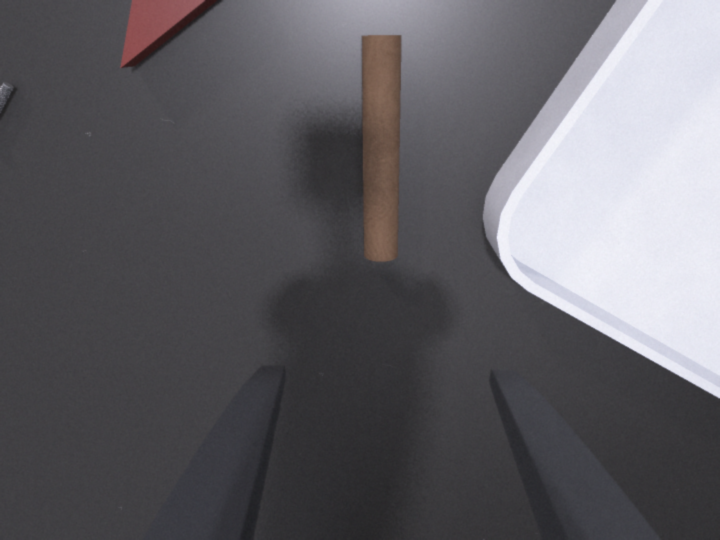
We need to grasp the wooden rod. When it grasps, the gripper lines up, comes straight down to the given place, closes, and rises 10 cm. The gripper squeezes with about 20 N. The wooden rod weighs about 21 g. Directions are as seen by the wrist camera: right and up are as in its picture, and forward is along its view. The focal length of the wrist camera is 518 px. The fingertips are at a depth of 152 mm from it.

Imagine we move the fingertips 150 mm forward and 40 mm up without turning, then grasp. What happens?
It's held firmly, and lifts cleanly.

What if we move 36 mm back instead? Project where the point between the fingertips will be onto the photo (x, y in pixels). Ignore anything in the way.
[396, 404]

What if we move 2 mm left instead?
[379, 373]

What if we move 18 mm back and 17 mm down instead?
[391, 453]

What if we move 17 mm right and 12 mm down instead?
[447, 414]

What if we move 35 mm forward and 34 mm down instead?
[382, 447]

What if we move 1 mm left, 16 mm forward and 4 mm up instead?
[382, 350]

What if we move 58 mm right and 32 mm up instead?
[586, 263]

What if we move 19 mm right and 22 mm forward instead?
[441, 360]
